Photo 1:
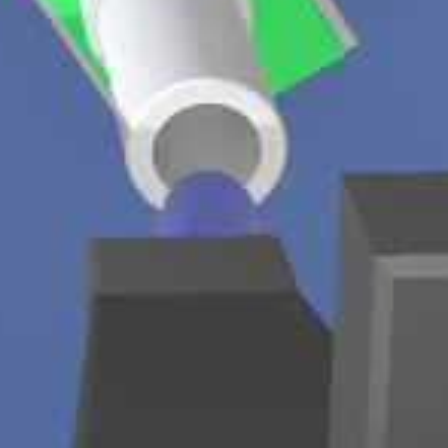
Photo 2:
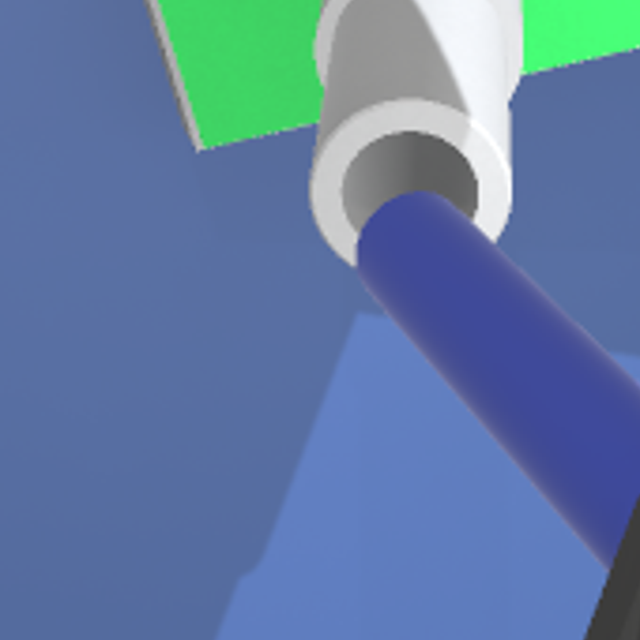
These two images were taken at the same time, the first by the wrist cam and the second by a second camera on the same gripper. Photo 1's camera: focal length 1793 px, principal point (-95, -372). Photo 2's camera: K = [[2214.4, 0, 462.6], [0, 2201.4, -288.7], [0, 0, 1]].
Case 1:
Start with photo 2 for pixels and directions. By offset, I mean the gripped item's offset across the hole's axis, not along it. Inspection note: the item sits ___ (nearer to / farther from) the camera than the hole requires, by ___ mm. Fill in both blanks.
Nearer to, 1.9 mm

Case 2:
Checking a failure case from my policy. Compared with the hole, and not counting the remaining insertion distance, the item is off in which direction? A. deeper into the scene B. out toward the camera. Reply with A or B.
B

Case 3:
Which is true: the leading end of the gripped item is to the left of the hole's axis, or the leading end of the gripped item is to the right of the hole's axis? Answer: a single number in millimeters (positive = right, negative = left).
0.5

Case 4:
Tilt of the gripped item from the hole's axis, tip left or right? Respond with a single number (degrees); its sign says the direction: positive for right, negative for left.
-22

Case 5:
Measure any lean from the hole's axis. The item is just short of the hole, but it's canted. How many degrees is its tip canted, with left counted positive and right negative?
+22°

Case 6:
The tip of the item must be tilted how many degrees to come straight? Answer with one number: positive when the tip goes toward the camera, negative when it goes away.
+6°

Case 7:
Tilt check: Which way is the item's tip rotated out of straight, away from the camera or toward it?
The tip is rotated 6° away from the camera.

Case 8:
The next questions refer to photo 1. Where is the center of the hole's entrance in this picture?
(207, 152)

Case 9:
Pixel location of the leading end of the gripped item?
(209, 219)

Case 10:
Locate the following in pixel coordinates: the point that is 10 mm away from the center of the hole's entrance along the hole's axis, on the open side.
(219, 196)

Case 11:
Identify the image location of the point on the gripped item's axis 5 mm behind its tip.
(208, 229)

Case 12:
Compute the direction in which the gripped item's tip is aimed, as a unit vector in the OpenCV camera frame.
[0.20, 0.09, 0.97]

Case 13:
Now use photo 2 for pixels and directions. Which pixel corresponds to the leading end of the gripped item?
(412, 248)

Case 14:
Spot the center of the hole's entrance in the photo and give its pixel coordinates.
(410, 194)

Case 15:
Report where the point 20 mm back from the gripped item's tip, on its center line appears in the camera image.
(493, 335)

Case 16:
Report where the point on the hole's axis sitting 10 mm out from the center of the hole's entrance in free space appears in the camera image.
(407, 241)

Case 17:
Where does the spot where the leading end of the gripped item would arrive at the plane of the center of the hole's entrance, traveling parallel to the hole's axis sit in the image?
(416, 177)

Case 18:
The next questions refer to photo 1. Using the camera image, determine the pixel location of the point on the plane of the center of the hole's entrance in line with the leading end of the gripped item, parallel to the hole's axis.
(191, 152)

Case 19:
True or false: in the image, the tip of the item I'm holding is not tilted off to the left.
True

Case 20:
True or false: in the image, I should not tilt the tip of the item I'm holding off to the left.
False

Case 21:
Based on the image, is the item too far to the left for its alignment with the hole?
Yes

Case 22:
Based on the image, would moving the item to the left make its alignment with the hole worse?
Yes
